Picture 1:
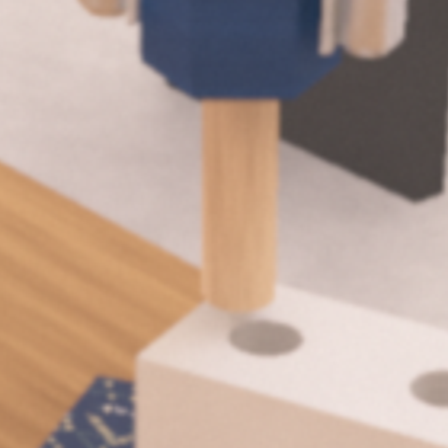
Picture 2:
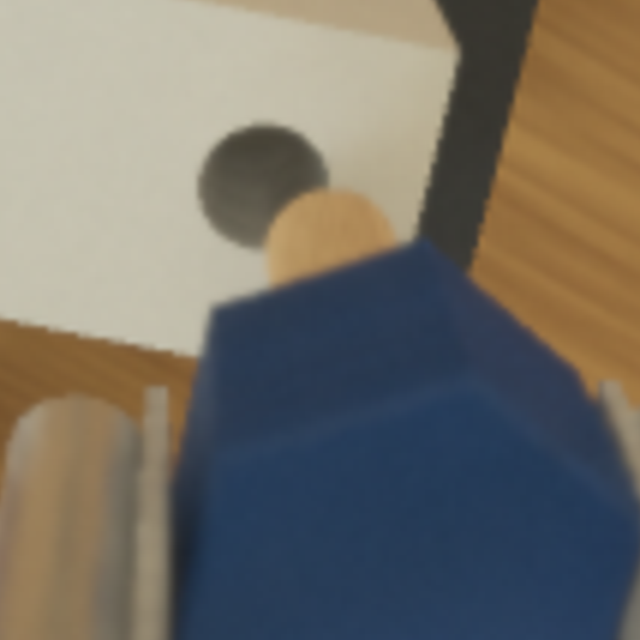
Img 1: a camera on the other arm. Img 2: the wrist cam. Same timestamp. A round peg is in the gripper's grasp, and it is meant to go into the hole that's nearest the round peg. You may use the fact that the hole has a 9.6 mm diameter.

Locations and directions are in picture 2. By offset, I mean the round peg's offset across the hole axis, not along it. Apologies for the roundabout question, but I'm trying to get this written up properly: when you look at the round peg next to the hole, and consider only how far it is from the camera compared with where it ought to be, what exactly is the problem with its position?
It's too far from the camera

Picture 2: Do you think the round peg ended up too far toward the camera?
No

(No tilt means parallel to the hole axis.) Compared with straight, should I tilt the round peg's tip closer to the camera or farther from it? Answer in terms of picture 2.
Closer to the camera.

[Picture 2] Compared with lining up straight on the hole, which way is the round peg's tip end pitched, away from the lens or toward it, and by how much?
Away from the lens, 2°

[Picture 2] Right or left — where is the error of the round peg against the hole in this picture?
Right

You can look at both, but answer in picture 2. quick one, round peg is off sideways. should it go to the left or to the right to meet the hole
to the left

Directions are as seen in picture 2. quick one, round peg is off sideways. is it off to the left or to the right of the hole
to the right
